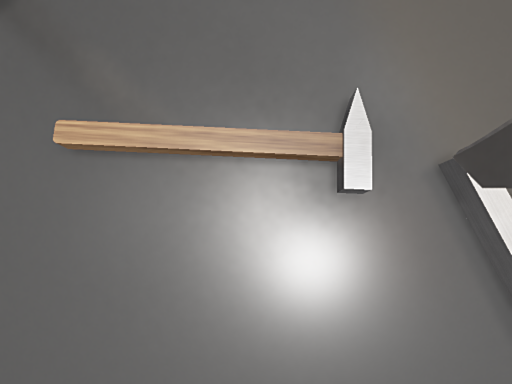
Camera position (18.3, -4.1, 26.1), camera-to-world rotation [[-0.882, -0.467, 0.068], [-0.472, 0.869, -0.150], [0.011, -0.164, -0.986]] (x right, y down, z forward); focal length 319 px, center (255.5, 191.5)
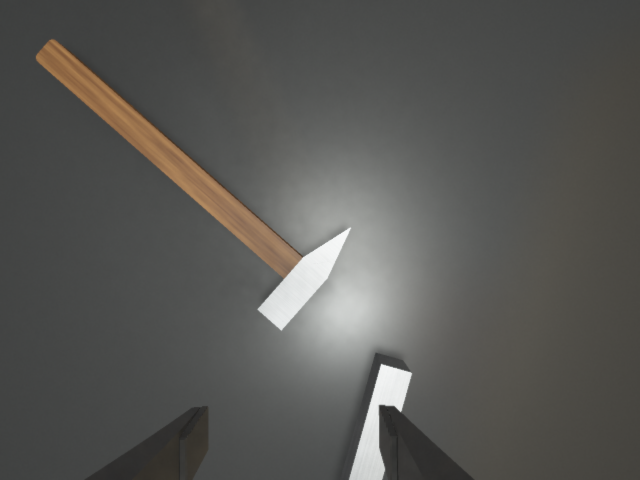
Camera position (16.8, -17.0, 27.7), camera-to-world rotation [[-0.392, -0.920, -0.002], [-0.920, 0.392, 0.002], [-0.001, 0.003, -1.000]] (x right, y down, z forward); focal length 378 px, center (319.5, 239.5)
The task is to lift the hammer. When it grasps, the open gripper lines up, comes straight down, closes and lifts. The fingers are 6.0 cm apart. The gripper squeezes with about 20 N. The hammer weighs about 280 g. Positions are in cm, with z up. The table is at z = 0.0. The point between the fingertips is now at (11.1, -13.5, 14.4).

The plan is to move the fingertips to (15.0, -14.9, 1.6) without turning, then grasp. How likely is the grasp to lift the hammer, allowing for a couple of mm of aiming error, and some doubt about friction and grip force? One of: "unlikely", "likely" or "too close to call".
likely

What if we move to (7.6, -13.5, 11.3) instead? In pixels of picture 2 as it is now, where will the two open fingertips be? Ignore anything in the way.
(260, 466) and (399, 465)
